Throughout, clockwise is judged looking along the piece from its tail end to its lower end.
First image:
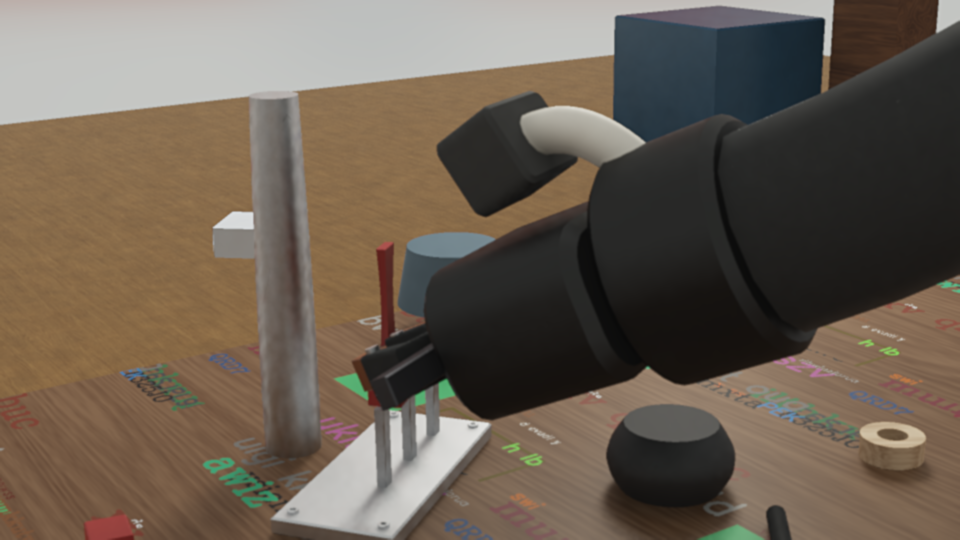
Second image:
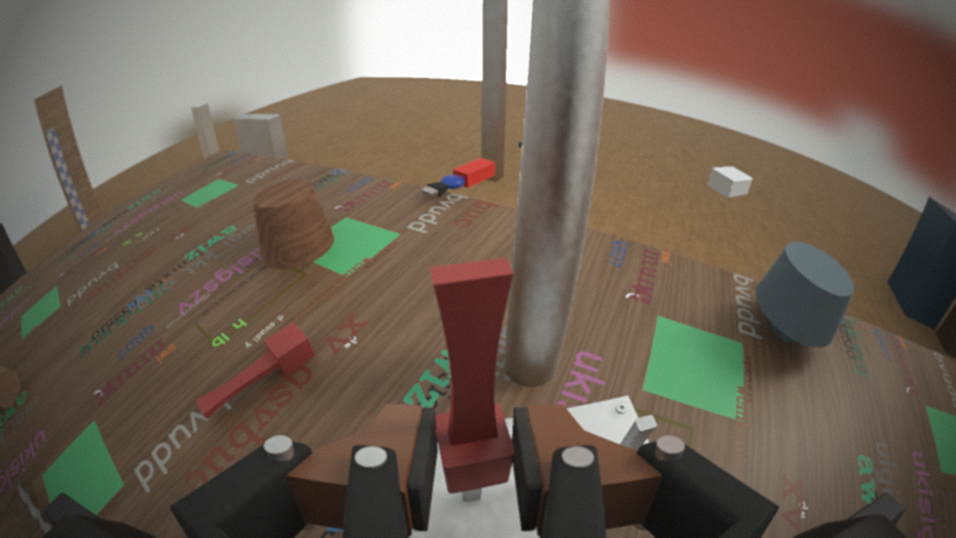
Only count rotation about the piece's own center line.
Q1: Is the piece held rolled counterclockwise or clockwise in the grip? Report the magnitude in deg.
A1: counterclockwise, 12.4°
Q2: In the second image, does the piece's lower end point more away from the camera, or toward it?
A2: away
